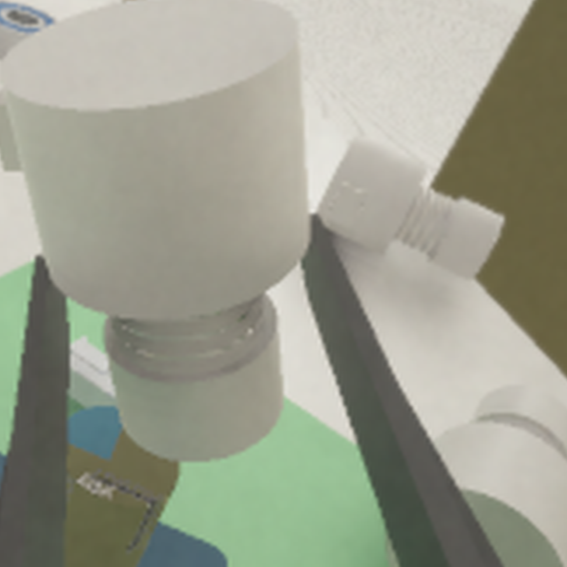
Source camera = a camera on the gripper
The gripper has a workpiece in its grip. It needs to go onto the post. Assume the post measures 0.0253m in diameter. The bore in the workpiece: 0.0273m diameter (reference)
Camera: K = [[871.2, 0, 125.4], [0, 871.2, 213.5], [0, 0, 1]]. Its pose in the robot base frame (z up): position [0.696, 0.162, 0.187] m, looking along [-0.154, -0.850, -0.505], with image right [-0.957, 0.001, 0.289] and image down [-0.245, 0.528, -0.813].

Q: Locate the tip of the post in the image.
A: [120, 452]
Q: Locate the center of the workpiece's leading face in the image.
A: [200, 399]
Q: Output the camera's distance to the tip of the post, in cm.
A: 18.0 cm
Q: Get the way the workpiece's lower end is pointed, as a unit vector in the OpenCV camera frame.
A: [0.16, 0.84, 0.51]
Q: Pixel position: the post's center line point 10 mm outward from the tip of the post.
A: [134, 417]
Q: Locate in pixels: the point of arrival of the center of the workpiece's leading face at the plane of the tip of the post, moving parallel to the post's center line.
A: [176, 450]
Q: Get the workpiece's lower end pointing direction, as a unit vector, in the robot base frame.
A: [-0.43, 0.01, -0.90]
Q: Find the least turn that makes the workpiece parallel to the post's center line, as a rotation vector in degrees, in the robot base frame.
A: [-1, -26, 0]
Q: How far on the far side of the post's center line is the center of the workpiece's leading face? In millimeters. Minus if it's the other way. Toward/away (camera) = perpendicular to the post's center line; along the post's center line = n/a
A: 7.8
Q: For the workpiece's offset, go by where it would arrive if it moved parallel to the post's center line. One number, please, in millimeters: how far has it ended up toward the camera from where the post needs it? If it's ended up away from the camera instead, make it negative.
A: -7.8 mm
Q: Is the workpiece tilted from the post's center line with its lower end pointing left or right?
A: Right
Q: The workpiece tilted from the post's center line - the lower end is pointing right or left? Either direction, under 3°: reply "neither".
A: Right
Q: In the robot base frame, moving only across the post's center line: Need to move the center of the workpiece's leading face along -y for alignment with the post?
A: No
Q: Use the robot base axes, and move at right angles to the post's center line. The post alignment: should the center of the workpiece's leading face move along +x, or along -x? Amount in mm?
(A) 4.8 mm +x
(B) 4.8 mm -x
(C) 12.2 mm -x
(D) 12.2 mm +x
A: D
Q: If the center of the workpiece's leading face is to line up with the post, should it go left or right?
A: Left
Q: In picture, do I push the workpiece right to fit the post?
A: No
